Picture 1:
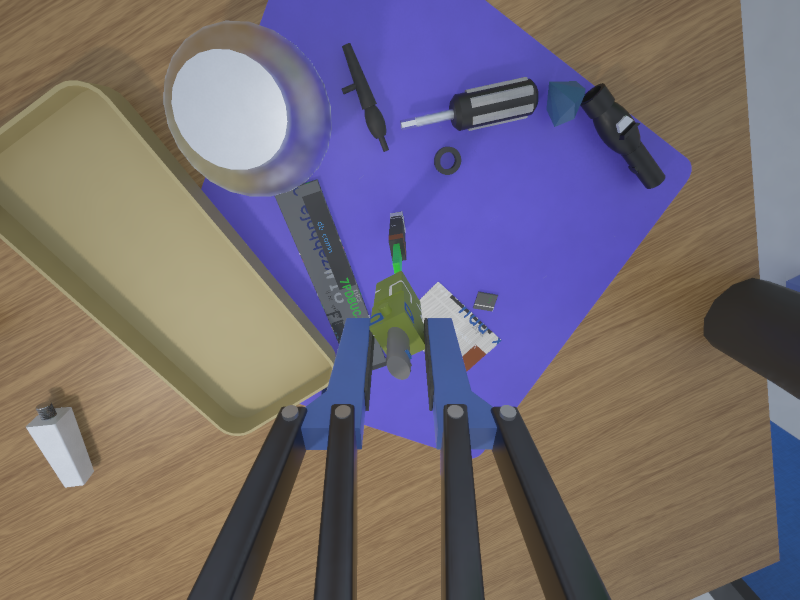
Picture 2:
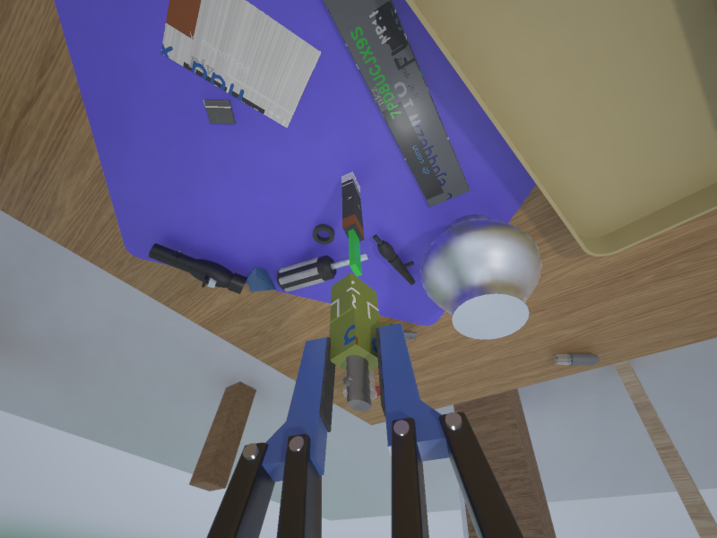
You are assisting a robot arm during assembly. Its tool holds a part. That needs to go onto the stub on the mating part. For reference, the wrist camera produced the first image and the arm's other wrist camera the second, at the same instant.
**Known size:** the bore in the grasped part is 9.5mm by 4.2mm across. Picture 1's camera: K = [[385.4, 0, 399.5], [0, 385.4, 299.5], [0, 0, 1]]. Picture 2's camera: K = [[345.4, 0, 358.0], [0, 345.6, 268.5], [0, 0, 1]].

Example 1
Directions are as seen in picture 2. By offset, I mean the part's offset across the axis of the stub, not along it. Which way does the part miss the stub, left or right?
left
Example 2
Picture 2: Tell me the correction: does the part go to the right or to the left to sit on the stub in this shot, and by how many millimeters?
To the right, 1.5 millimeters
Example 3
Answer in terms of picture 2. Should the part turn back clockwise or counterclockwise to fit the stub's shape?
clockwise
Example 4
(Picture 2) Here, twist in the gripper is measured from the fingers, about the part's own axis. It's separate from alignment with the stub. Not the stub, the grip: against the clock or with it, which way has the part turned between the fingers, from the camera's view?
against
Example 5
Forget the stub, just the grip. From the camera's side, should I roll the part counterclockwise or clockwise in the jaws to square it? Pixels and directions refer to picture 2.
clockwise
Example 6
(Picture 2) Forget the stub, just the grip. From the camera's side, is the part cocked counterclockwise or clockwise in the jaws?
counterclockwise
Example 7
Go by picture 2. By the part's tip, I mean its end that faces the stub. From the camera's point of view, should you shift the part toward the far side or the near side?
The far side
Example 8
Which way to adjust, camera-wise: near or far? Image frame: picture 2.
Far.
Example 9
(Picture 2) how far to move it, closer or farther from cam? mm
farther, 3.9 mm
